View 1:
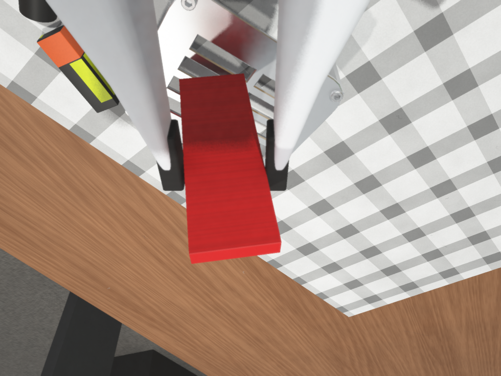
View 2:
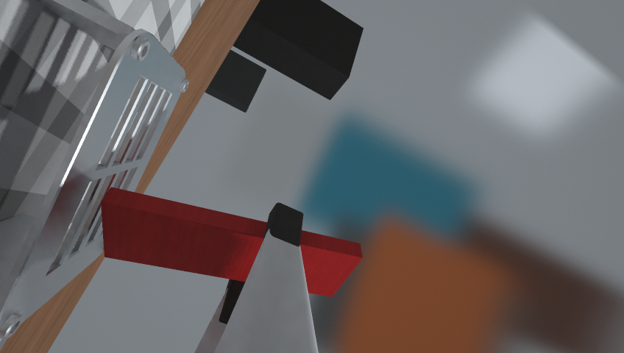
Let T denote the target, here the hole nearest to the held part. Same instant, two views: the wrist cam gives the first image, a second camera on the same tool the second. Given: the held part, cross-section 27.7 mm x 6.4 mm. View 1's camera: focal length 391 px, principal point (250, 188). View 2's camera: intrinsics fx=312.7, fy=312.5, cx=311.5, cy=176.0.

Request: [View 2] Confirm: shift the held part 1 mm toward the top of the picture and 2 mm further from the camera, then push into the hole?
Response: Not yet. Tilt the held part's back end 9° toward the bottom of the picture and 4° further from the camera, pivoting on its tip. Roll it 33° clockwise, as seen from its back end. Then make that move, and slide it straight in.
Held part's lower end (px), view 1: (212, 81)
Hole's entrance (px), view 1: (210, 79)
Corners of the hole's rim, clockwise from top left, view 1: (185, 56), (241, 88), (233, 99), (178, 69)
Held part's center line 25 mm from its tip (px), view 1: (217, 121)
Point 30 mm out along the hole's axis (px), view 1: (205, 120)
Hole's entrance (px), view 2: (92, 215)
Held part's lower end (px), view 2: (107, 223)
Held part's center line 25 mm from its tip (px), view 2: (187, 240)
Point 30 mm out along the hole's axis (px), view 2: (183, 248)
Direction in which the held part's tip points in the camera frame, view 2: [-0.94, -0.26, -0.24]
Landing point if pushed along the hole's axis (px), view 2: (89, 217)
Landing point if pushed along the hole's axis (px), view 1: (213, 75)
